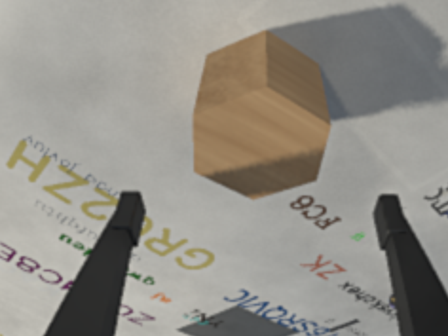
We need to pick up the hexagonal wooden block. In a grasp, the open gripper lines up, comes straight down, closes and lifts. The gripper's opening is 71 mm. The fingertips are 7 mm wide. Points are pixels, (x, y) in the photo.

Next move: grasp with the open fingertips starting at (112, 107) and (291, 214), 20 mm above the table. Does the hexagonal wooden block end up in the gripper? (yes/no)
no
